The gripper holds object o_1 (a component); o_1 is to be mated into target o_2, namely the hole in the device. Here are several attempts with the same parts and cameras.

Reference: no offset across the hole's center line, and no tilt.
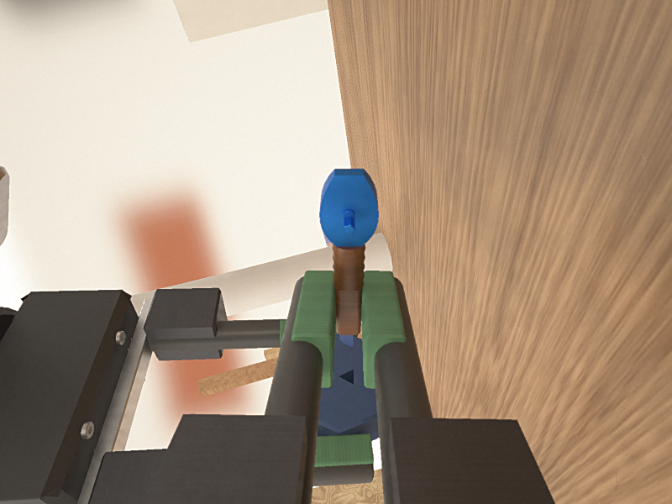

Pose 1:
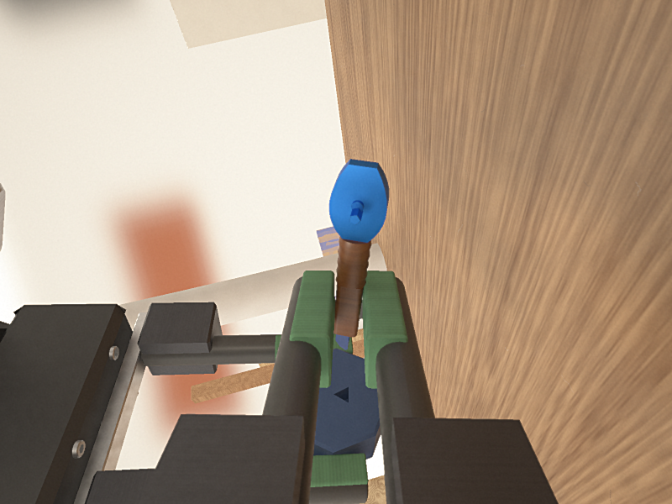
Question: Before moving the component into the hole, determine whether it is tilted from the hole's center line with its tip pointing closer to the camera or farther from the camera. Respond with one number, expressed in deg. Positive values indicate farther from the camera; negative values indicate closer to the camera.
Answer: -3
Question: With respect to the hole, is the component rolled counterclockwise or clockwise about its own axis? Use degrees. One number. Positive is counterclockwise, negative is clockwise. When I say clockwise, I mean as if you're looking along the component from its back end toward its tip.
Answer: -9
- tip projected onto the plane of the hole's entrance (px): x=343, y=386
